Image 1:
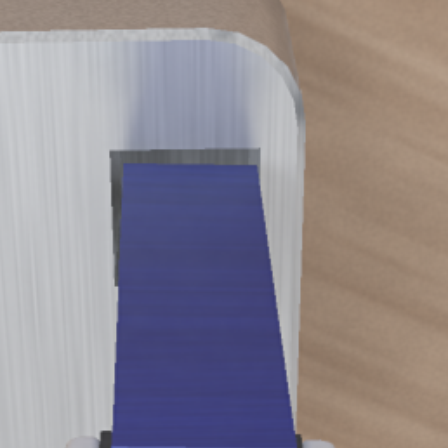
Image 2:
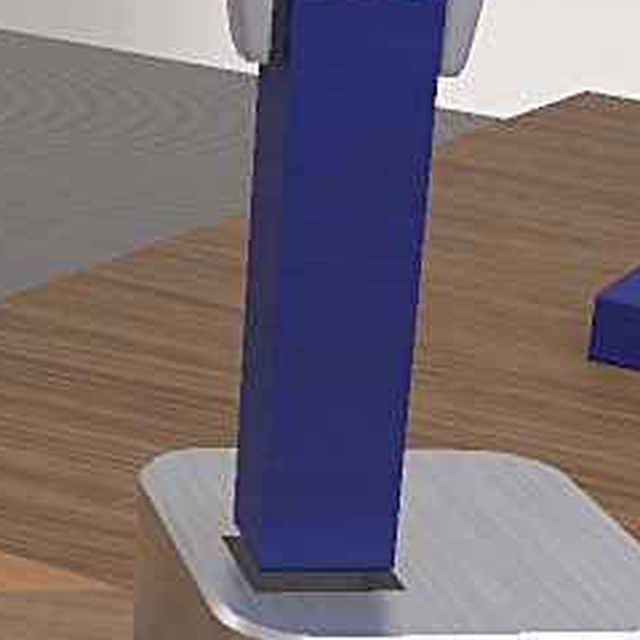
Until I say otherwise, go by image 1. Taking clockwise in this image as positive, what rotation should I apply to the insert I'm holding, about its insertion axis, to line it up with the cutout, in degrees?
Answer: -2°

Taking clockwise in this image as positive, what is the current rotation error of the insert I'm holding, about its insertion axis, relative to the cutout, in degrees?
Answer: +2°

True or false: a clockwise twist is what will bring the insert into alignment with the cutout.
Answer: False
